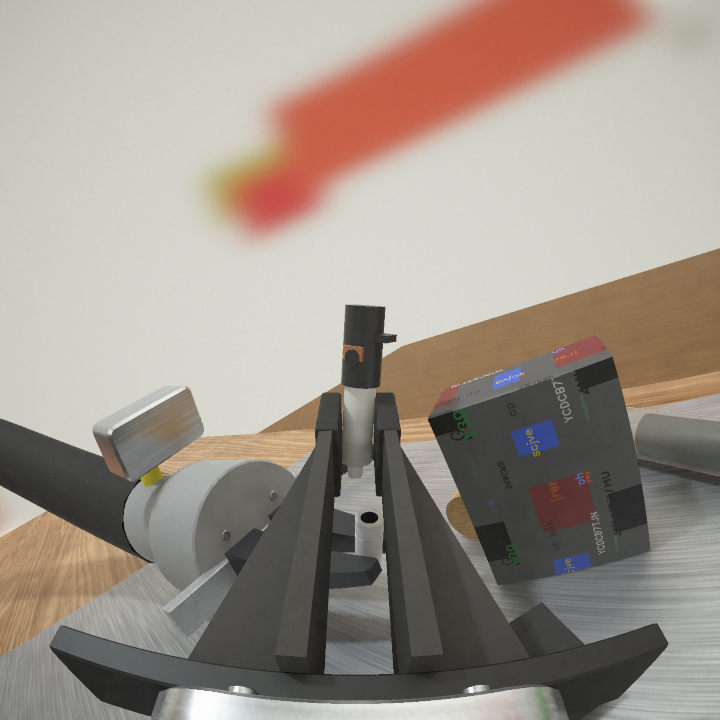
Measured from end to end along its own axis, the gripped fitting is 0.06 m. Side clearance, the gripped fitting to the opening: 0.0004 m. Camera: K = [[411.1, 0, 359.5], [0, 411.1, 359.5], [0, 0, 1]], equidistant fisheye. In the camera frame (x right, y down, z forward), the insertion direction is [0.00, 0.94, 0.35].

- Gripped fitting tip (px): (354,476)
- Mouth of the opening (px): (369,517)
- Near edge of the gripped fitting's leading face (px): (354,478)
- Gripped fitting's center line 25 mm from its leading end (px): (359,409)
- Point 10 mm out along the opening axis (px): (369,496)
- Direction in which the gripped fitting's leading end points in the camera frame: [-0.06, 0.98, 0.16]
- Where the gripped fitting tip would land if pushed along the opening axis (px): (355,501)
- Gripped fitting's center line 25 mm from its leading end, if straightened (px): (354,415)
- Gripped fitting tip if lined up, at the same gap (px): (369,491)
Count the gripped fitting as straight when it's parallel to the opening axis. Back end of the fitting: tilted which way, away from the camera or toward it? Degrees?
Away from the camera, 11°
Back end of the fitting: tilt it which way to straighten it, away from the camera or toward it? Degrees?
Toward the camera, 11°
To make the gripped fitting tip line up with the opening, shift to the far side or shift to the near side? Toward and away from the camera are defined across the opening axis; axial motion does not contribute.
Near side
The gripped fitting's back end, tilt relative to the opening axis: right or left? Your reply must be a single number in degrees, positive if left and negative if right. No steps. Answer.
-3
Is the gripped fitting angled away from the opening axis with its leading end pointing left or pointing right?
Left
